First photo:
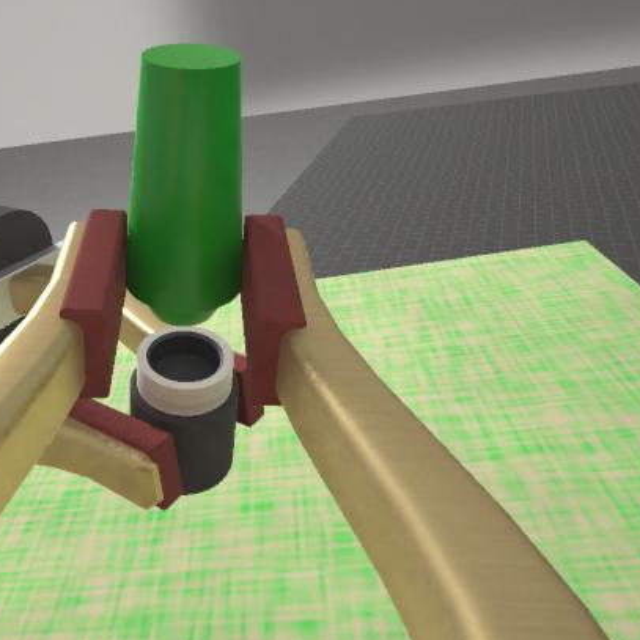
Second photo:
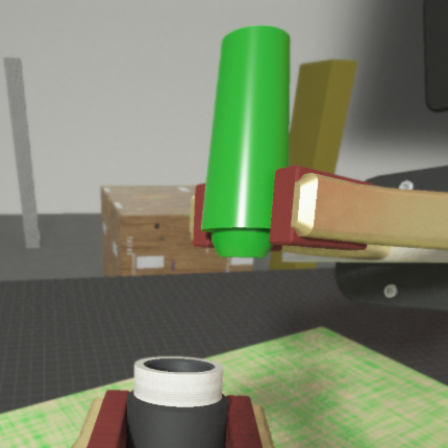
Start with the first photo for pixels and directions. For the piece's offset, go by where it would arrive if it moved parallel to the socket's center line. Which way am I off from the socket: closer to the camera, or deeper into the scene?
Closer to the camera.

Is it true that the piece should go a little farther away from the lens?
Yes

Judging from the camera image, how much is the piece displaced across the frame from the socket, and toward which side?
0.8 mm toward the left

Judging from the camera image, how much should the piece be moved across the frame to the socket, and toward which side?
0.8 mm toward the right

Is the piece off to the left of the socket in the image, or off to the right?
It's off to the left.
